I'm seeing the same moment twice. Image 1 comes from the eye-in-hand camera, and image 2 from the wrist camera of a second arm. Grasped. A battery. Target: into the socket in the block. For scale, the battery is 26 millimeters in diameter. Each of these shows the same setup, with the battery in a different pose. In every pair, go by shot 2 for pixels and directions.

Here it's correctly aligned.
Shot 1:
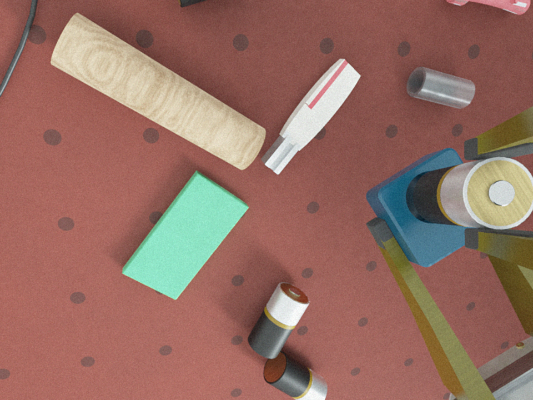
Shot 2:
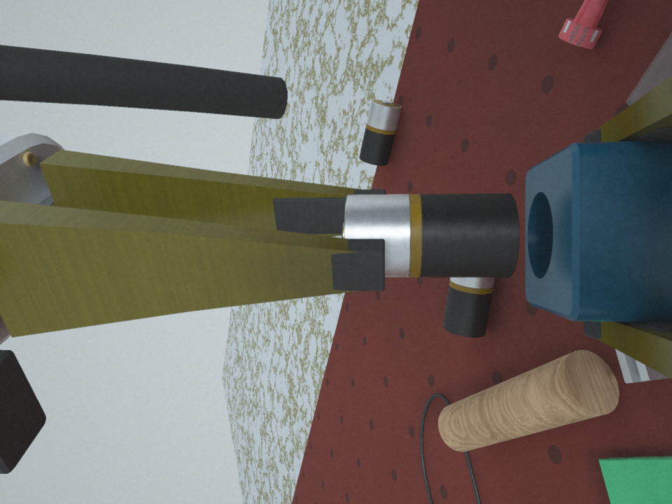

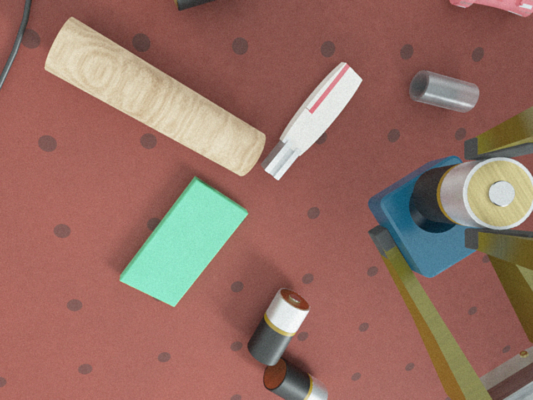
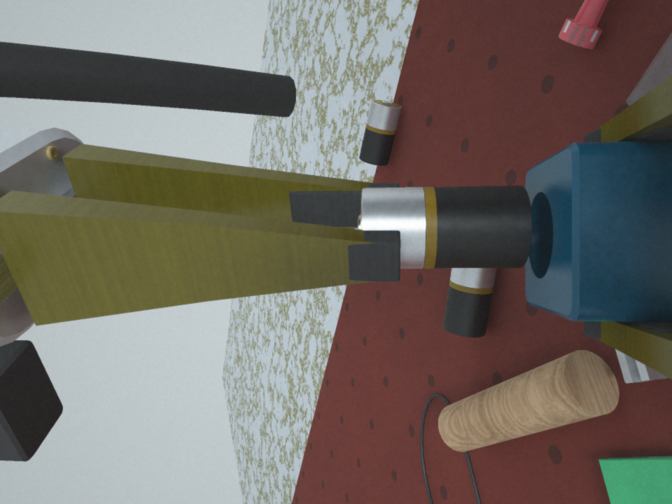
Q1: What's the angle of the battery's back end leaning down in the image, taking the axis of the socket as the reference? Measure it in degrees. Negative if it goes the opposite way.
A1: 0
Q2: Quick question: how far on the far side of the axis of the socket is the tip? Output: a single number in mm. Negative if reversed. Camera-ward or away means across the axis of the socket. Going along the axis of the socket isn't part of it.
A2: 4.8
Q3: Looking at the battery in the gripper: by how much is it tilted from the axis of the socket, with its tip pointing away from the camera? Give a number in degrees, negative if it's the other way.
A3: 1
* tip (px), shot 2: (520, 226)
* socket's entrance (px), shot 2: (539, 235)
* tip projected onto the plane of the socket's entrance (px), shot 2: (534, 226)
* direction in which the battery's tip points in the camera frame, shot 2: [1.00, -0.01, -0.09]
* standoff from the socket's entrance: 4.2 mm
